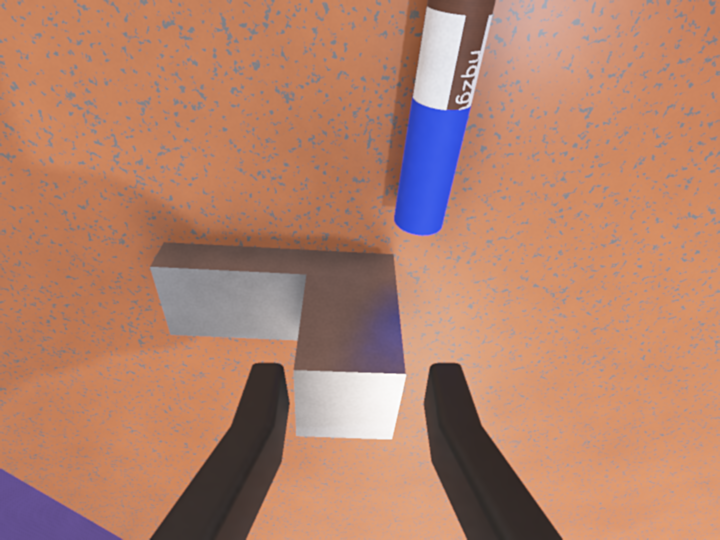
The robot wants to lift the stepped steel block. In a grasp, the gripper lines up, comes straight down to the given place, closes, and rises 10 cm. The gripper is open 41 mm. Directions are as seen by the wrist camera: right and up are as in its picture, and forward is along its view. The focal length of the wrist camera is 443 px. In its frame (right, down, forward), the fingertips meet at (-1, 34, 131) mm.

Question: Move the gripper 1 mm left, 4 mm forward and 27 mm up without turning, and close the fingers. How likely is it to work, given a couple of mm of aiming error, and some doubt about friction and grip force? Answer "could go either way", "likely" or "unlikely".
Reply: could go either way
